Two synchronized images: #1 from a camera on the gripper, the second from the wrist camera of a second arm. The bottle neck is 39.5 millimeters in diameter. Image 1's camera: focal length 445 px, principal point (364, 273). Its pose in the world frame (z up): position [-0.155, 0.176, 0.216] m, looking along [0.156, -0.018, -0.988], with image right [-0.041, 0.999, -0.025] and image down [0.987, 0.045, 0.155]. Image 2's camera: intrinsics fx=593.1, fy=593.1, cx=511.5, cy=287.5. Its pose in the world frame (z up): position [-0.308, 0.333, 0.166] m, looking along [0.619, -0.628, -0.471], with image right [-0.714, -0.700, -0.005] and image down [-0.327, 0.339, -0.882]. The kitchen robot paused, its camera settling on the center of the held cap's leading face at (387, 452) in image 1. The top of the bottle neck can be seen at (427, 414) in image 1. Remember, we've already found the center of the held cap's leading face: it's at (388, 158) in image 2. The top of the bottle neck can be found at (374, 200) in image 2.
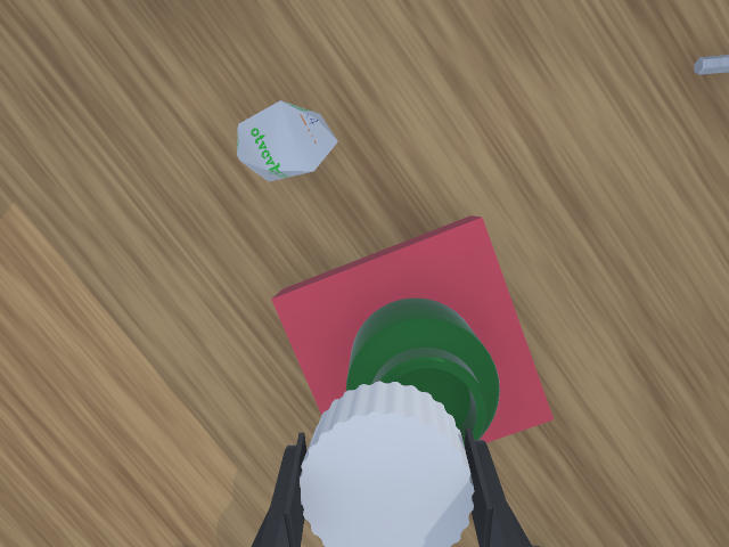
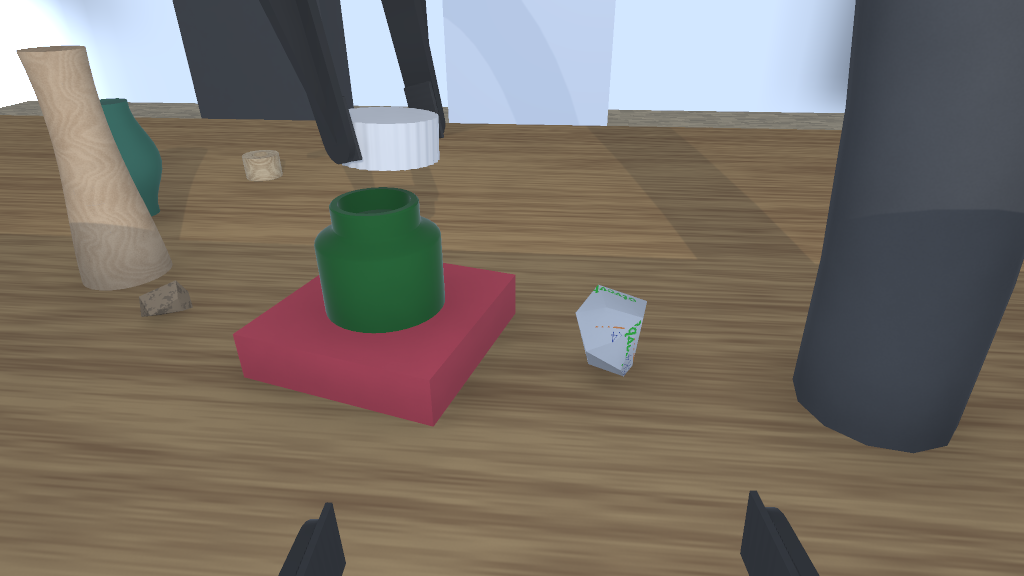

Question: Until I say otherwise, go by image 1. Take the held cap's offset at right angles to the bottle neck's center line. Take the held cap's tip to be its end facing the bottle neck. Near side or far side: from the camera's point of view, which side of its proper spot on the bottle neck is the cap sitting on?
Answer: Far side
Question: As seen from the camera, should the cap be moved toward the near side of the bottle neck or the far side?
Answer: near
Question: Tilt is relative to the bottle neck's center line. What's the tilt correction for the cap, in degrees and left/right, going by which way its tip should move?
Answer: 4° left
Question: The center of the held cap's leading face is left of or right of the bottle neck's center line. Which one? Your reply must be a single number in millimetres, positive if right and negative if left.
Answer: -14.5
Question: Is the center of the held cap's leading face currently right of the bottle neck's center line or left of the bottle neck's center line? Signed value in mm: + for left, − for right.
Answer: 14.5
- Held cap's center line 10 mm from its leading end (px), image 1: (386, 472)
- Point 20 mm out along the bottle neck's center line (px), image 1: (435, 446)
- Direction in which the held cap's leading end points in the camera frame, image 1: [0.09, -0.16, 0.98]
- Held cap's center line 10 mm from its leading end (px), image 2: (387, 136)
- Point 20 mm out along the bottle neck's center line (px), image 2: (368, 156)
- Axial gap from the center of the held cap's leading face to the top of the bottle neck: 15.3 mm
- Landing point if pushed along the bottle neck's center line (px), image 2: (392, 190)
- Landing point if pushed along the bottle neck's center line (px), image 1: (386, 427)
